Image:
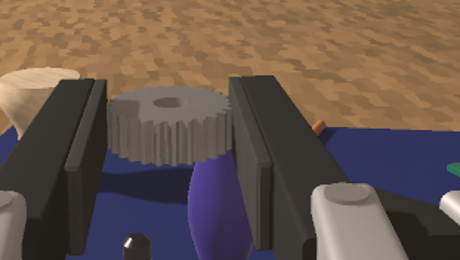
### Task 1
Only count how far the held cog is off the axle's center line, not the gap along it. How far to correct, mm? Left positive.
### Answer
7 mm
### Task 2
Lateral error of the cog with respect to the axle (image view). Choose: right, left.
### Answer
Right
